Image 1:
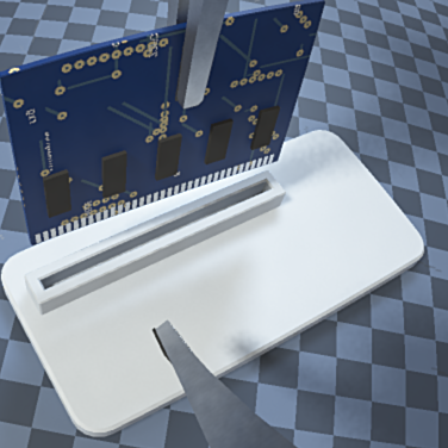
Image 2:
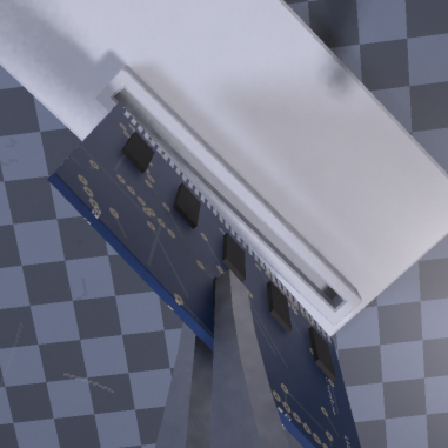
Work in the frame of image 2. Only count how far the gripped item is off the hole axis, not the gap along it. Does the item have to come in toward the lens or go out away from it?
in
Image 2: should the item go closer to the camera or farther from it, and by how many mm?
closer to the camera, 2.3 mm
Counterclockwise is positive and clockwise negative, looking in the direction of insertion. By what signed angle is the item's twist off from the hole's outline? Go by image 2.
-5°
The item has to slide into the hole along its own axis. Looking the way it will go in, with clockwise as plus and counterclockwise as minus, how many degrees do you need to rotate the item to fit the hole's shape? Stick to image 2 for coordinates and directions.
-5°
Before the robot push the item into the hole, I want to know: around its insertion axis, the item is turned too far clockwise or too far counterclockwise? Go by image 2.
Too far clockwise
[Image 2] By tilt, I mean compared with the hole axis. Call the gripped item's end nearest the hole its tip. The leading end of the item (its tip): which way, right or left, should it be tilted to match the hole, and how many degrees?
Left, 2°
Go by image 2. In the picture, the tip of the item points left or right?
right
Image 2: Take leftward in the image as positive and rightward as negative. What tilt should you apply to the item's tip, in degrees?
2°
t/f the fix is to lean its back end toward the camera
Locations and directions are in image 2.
true
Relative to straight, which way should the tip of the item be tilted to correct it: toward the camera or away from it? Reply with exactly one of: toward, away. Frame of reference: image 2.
away
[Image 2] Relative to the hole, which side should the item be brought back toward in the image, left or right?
Right
